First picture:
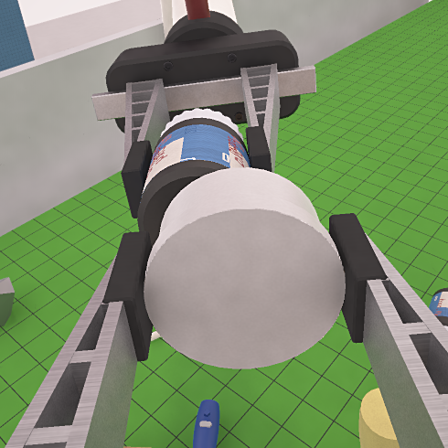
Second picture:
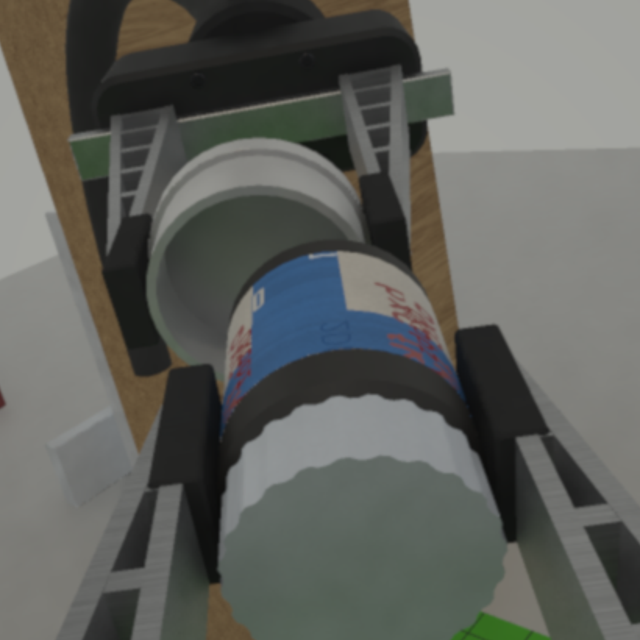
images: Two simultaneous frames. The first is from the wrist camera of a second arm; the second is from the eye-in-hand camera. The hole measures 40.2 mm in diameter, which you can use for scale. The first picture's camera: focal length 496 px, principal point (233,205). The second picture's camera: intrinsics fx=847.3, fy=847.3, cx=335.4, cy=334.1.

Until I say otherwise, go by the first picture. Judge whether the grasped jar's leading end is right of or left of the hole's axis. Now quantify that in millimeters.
left, 12 mm
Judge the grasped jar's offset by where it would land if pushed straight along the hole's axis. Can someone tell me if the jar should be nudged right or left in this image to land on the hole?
It should be nudged right.
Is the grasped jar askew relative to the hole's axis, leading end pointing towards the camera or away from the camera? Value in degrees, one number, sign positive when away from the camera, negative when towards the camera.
0
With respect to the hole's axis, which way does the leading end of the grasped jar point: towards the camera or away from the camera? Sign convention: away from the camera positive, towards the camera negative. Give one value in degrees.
0
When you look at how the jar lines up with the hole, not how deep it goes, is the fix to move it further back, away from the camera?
No
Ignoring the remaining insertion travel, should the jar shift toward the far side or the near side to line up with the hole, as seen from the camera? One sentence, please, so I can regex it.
It should shift toward the near side.
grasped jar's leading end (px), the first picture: (197,225)
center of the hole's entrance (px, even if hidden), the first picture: (240,240)
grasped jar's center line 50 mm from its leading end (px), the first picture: (201,159)
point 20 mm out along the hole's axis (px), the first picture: (237,205)
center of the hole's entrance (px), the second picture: (261,293)
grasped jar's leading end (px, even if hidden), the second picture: (330,328)
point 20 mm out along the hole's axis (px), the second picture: (260,345)
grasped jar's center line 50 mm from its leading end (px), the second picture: (356,517)
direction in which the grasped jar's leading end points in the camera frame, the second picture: [-0.07, -0.50, 0.86]
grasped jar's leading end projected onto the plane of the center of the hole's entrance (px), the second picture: (326,292)
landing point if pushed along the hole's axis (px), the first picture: (196,251)
